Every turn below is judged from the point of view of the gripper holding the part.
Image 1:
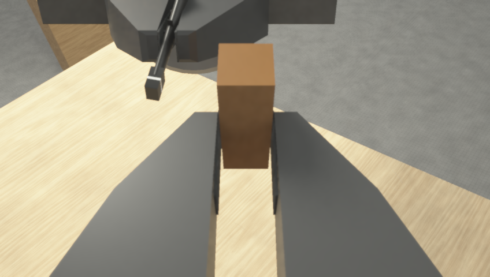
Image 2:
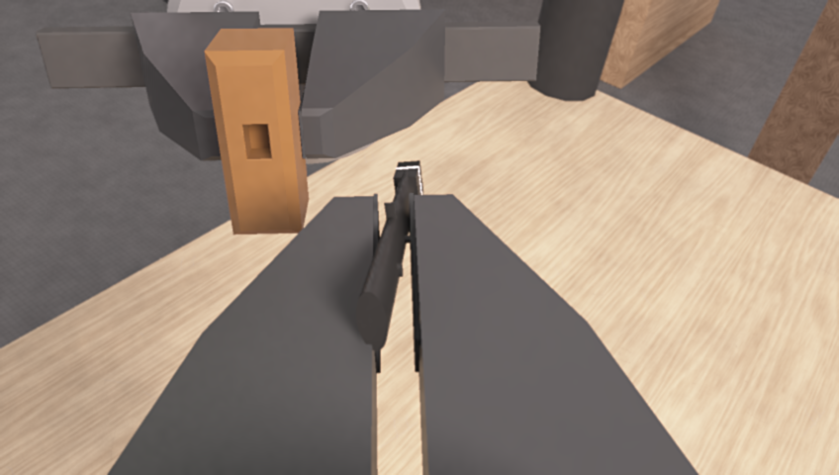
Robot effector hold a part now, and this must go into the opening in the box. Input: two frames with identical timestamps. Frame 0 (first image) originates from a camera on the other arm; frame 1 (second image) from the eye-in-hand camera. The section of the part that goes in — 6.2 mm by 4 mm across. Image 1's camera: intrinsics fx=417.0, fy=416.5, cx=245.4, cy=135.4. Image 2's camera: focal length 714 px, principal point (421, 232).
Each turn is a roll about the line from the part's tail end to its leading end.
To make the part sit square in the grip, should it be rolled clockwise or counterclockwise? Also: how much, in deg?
Clockwise, 6°

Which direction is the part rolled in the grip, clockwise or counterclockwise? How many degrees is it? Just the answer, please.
Counterclockwise, 6°
